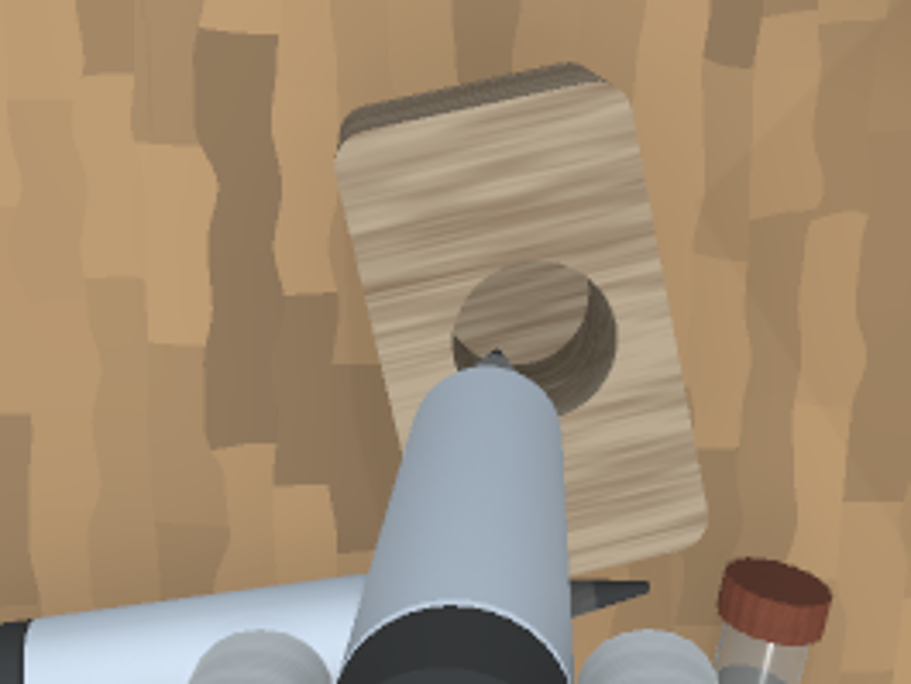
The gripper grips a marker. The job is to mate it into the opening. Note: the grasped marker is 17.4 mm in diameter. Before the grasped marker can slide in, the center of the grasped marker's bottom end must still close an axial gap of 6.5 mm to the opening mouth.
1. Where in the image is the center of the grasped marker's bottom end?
(496, 355)
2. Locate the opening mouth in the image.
(535, 341)
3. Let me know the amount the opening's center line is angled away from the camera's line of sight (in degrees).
17
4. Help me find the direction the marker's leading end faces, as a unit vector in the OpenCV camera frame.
[0.00, -0.17, 0.99]
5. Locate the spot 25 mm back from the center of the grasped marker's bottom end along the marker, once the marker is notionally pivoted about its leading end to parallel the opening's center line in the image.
(513, 412)
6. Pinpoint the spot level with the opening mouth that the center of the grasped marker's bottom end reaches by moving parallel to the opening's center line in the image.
(492, 342)
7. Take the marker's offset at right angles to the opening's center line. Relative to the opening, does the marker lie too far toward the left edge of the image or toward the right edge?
It lies too far toward the left edge.
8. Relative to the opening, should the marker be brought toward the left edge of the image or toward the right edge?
It should be brought toward the right edge.
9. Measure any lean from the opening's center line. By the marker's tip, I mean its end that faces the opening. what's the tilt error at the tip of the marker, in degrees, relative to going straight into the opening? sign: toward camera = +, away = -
-4°
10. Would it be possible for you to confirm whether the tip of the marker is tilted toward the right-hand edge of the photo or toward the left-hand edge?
It is tilted toward the right-hand edge.
